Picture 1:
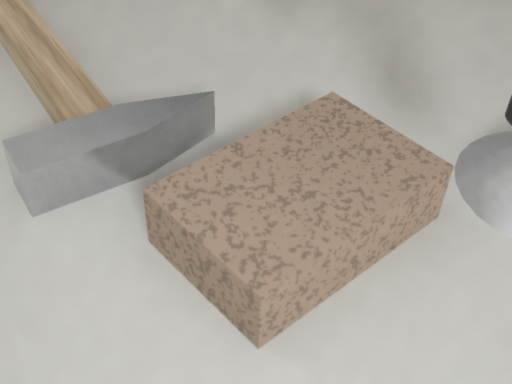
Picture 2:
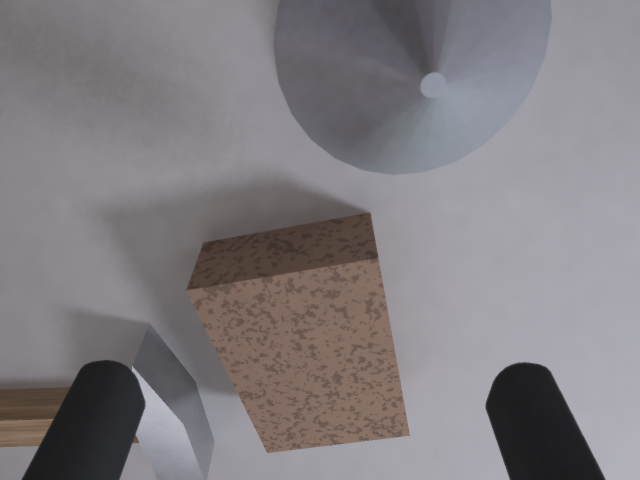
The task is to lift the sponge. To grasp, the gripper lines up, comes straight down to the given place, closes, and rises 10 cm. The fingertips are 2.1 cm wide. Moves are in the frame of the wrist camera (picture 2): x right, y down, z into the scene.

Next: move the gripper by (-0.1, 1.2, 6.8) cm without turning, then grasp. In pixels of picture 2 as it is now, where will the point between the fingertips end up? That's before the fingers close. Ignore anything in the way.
(314, 361)

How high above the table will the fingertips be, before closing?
2.2 cm

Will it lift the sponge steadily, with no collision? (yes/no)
yes

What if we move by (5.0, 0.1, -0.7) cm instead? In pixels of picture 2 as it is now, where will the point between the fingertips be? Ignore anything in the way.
(535, 399)

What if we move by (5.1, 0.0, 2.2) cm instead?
(489, 361)

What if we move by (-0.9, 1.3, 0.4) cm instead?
(279, 432)

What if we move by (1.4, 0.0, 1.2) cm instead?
(366, 371)

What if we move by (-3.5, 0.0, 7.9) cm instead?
(232, 325)

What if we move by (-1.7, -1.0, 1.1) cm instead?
(254, 334)

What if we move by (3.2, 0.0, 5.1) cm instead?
(407, 339)
